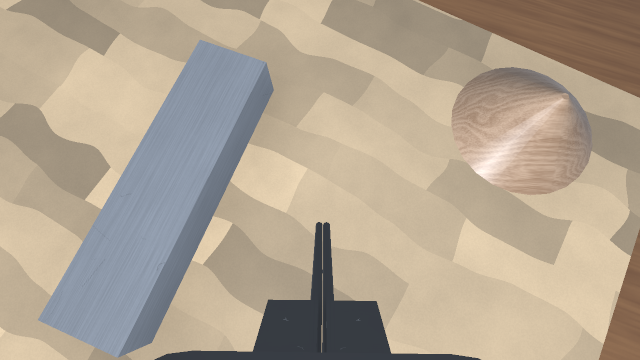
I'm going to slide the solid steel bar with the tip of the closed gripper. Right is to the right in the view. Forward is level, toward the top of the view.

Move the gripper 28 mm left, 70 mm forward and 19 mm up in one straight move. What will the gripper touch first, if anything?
Nothing
